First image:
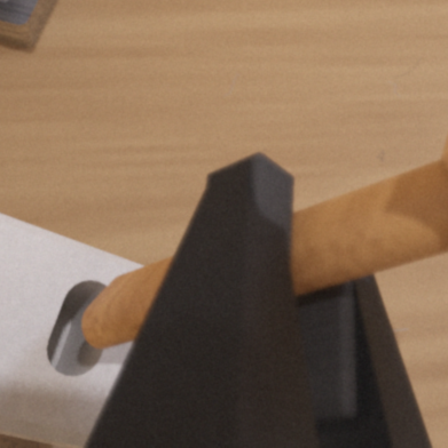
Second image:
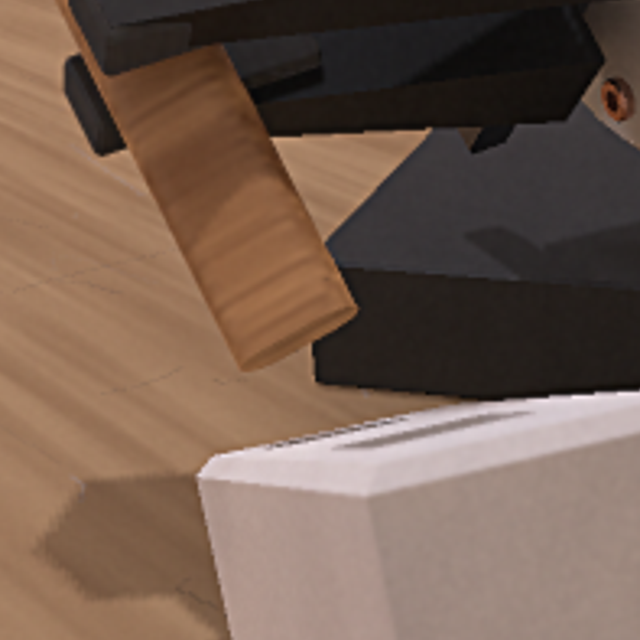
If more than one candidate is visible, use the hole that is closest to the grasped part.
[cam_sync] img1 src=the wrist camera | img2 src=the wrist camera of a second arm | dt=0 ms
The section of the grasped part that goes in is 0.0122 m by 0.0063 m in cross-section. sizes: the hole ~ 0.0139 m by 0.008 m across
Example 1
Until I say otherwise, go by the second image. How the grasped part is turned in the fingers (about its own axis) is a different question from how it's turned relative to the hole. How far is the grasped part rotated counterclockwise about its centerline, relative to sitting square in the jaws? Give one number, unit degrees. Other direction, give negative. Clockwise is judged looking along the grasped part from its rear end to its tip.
-30

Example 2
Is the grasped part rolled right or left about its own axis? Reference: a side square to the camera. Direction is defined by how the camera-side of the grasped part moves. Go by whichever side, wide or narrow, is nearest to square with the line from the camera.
left

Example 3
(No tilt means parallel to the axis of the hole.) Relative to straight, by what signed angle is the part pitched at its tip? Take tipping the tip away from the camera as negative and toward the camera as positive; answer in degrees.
+14°

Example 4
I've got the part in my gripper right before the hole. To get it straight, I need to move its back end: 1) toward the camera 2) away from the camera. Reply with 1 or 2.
1

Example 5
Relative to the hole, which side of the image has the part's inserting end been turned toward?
Right

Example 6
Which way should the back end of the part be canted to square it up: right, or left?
It should be canted right.

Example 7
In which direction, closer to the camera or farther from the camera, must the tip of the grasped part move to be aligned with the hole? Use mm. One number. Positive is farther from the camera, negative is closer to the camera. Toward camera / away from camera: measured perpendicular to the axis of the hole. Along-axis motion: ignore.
-0.5

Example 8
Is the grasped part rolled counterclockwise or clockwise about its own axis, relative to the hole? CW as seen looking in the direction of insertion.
clockwise
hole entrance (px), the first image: (82, 326)
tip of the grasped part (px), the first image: (114, 310)
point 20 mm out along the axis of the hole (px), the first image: (135, 310)
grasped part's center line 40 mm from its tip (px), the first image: (358, 231)
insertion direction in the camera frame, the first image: [-0.59, 0.32, 0.74]
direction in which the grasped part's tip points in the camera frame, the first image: [-0.81, 0.34, 0.48]
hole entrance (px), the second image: (339, 432)
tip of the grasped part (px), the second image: (298, 339)
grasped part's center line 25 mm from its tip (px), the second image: (178, 101)
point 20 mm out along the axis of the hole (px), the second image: (292, 213)
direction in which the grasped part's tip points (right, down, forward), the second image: [0.46, 0.88, -0.10]
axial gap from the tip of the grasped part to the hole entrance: 8.9 mm
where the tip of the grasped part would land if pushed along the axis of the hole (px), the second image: (319, 436)
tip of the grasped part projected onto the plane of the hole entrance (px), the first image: (92, 317)
